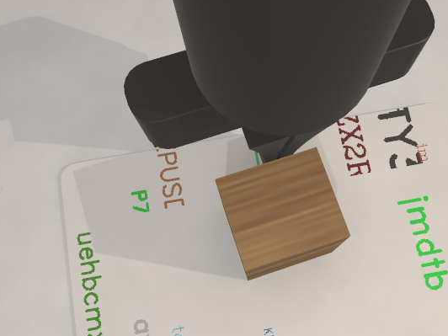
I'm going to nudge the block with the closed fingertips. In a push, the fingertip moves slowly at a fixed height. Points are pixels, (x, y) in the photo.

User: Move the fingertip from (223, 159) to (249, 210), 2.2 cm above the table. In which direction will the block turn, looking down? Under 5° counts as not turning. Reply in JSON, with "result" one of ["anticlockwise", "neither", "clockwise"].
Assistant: {"result": "anticlockwise"}
